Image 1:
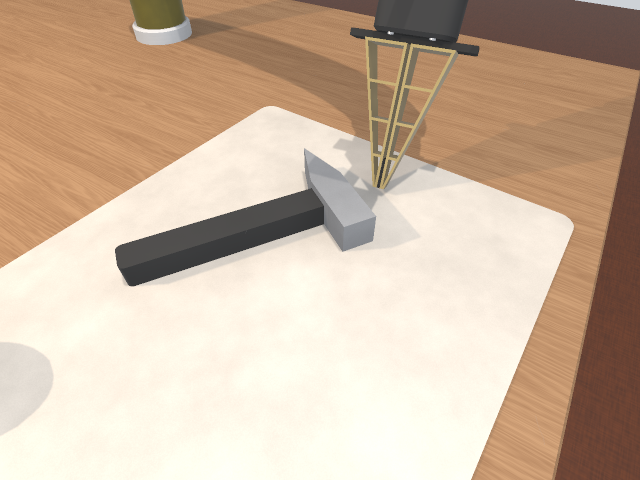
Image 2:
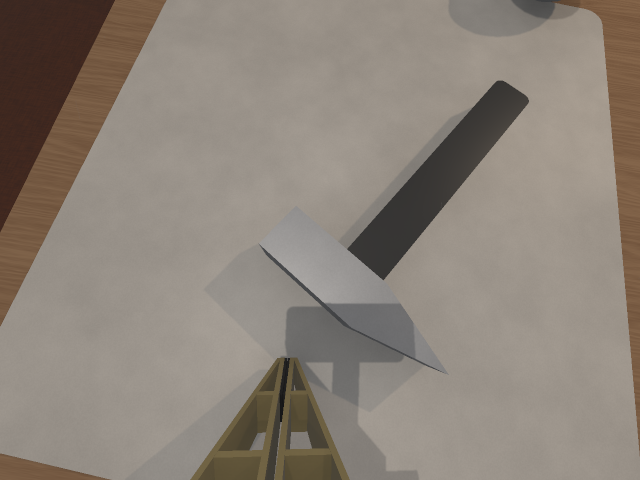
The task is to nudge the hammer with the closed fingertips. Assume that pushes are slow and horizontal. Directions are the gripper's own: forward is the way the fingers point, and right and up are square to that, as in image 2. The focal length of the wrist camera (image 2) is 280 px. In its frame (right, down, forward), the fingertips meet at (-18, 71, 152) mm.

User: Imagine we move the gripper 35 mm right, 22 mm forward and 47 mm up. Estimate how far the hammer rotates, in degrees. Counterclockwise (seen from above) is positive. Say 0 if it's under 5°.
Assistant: 0
